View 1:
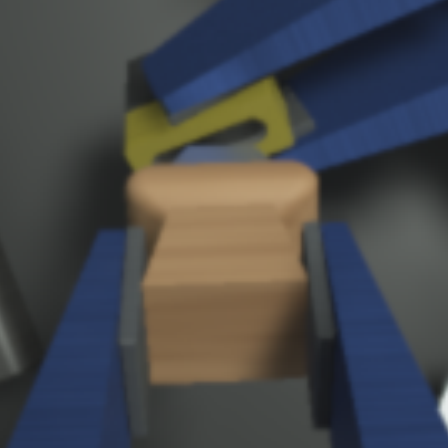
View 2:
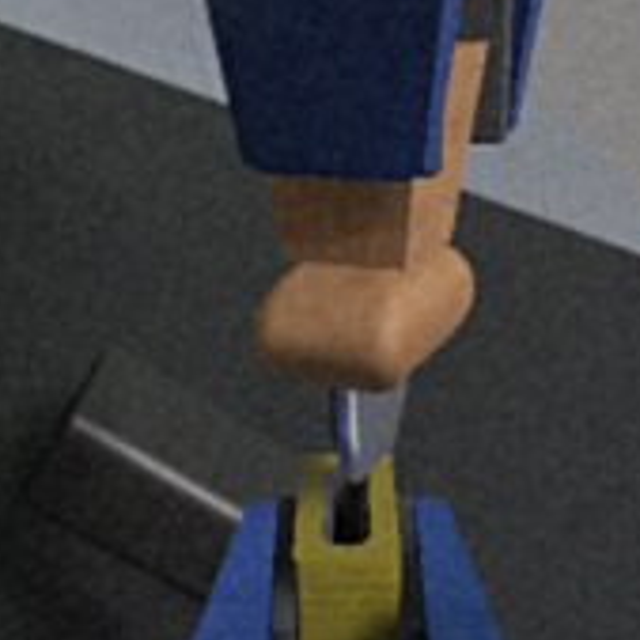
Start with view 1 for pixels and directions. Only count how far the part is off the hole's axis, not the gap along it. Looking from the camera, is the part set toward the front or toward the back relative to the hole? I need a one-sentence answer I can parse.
It is set toward the front.
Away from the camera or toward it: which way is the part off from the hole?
toward
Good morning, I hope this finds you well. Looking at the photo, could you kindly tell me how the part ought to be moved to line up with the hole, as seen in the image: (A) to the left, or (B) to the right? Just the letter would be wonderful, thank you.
A
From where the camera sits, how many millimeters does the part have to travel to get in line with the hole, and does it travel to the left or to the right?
1.9 mm, to the left
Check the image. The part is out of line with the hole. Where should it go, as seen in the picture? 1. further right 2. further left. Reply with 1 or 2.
2
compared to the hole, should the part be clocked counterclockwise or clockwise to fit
counterclockwise
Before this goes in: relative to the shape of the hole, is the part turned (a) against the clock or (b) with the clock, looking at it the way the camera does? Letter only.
b
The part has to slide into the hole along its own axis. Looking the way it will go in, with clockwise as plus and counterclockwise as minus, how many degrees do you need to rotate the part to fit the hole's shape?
-21°
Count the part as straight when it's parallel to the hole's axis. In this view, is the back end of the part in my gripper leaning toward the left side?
Yes
